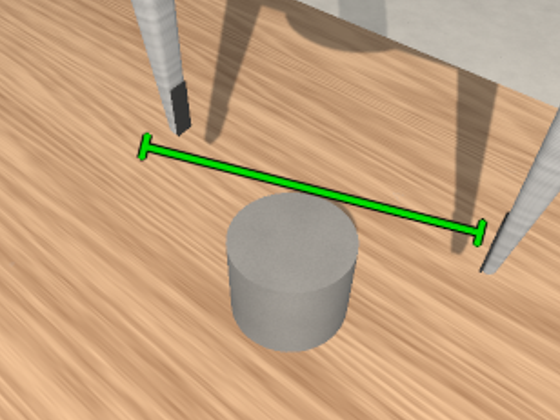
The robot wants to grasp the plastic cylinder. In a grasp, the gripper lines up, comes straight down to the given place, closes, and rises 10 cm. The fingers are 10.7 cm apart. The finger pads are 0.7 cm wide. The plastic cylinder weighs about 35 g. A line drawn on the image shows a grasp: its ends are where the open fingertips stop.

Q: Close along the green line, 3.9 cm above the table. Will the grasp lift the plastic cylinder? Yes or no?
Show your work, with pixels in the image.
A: Open fingertips: [144, 146] and [479, 232]
Way in: clear.
Between the pads: nothing. They close 0.7 cm short of it.
Answer: No
